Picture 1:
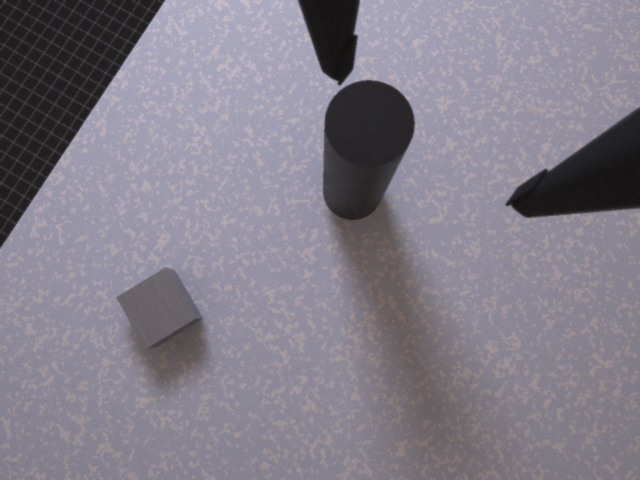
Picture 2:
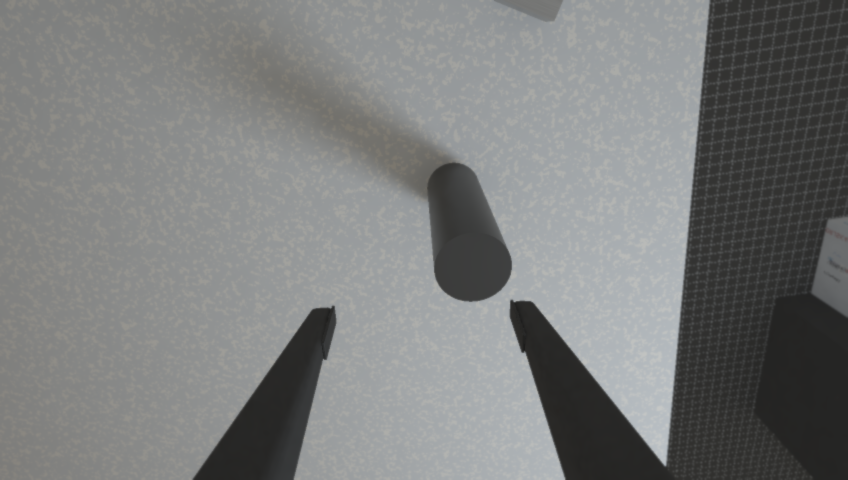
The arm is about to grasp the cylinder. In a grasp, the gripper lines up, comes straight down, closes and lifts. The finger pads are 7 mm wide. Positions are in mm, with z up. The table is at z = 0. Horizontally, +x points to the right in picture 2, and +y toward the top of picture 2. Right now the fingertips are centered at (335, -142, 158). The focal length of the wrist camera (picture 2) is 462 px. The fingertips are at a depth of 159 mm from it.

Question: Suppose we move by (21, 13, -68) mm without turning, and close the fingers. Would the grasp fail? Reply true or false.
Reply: true

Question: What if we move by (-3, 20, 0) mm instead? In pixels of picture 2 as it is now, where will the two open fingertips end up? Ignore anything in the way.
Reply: (321, 262) and (505, 256)

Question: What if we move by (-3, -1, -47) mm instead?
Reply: (346, 254) and (483, 250)

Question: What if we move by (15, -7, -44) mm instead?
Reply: (386, 269) and (522, 264)

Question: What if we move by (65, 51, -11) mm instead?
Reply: (530, 159) and (715, 153)

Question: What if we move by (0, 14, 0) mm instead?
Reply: (332, 278) and (512, 272)

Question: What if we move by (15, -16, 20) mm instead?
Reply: (377, 392) and (564, 385)

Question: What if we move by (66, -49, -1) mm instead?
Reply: (513, 415) and (665, 410)
